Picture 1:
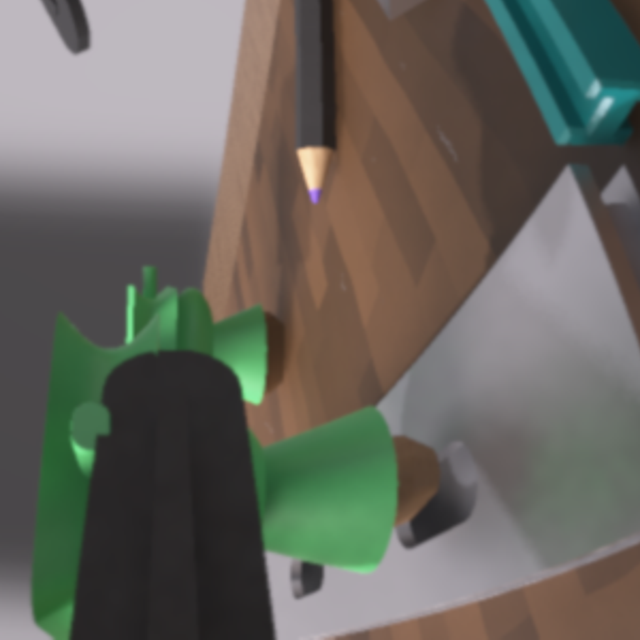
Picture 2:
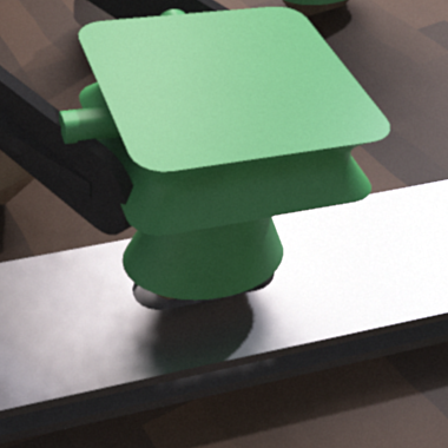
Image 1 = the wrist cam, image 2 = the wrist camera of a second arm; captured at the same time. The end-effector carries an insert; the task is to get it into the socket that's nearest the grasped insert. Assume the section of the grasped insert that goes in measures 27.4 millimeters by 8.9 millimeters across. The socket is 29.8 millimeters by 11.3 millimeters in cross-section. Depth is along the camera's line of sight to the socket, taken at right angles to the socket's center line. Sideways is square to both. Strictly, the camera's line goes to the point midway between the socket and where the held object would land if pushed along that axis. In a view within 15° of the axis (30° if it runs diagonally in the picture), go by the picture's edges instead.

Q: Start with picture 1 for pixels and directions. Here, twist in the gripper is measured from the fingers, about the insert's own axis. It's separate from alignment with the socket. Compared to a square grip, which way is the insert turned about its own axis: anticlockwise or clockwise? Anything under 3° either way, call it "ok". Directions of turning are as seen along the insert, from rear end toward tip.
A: clockwise
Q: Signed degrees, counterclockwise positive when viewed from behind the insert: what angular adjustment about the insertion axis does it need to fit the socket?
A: -4
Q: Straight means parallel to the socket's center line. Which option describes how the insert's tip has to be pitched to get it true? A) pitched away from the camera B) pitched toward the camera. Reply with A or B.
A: A
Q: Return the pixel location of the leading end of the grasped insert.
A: (417, 486)
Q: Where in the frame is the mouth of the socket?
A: (430, 499)
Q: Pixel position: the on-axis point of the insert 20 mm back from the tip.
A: (276, 498)
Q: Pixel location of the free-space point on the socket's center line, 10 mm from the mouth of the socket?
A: (364, 507)
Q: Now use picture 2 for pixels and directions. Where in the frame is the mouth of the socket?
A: (204, 279)
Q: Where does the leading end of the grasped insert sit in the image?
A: (201, 280)
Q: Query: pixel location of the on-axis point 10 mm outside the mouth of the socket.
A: (204, 245)
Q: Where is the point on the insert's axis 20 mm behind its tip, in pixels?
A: (211, 207)
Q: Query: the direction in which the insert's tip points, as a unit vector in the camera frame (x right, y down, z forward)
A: [-0.11, 0.72, 0.68]
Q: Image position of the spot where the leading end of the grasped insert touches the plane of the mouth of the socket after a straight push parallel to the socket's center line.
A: (201, 287)
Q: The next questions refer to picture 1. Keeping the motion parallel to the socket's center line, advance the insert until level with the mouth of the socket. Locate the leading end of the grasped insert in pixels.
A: (431, 485)
